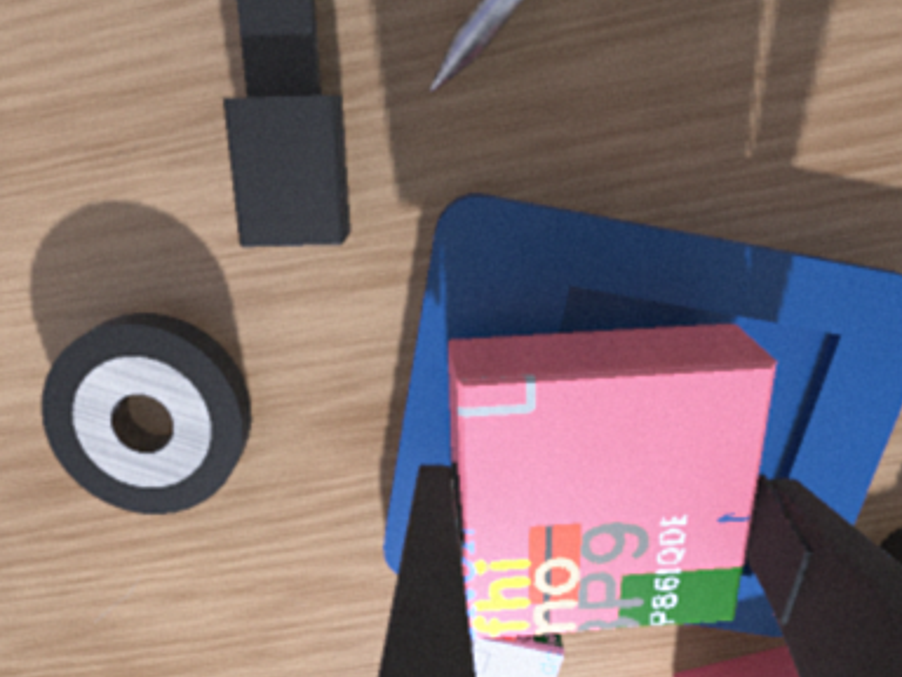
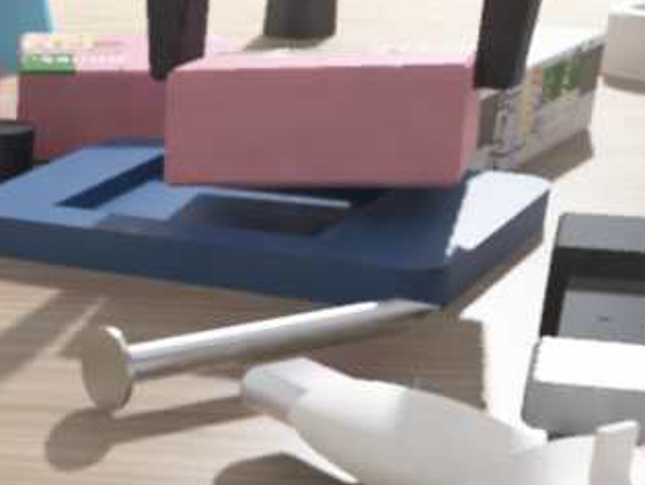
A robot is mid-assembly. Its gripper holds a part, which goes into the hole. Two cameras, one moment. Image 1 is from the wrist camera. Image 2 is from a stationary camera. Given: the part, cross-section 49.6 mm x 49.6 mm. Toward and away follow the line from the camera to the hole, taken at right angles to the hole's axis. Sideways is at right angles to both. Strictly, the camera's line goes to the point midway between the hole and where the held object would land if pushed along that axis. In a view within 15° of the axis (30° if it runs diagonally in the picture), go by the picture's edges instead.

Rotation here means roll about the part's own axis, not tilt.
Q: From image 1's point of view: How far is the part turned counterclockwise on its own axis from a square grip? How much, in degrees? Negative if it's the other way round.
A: +5
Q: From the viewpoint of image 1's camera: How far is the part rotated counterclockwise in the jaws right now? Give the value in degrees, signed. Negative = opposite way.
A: +5
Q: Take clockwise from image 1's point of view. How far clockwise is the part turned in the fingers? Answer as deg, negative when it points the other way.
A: -5
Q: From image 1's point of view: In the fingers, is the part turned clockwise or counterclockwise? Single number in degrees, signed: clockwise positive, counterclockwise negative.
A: -5
